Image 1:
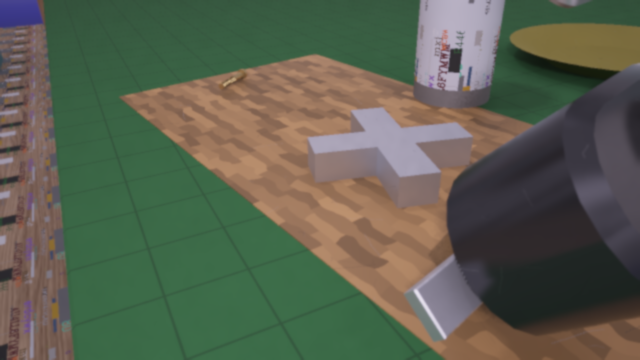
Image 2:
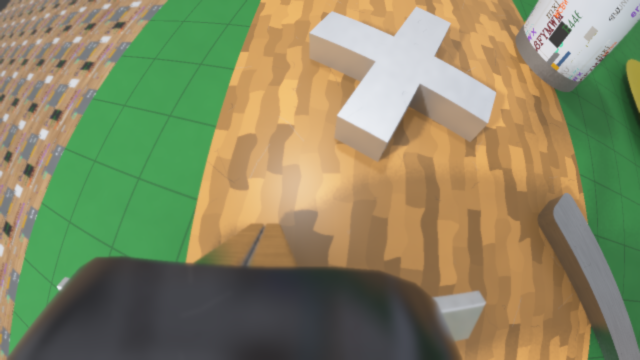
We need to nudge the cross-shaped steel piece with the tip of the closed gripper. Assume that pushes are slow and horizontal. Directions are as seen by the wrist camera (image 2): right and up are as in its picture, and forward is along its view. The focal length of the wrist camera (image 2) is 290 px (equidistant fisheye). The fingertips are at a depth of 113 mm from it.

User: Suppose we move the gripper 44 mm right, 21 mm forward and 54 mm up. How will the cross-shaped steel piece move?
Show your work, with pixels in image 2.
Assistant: The push goes from (266, 236) to (366, 115).
In image 2, it goes mostly up.
The center of mass is at (401, 70).
The push's line passes through the center of mass.
Pushing up, through the center of mass, slides it with almost no turn.
Answer: It slides along with almost no turn.
